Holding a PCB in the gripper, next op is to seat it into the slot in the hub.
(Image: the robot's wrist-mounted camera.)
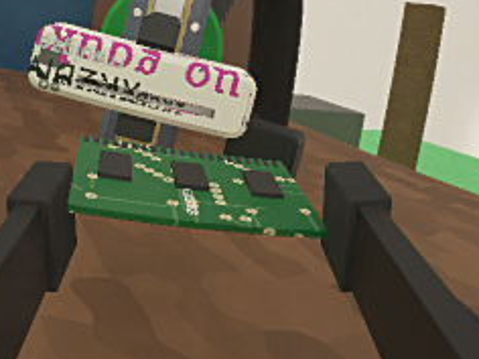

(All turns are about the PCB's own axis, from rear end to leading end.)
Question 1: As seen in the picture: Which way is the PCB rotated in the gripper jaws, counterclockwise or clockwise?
Clockwise
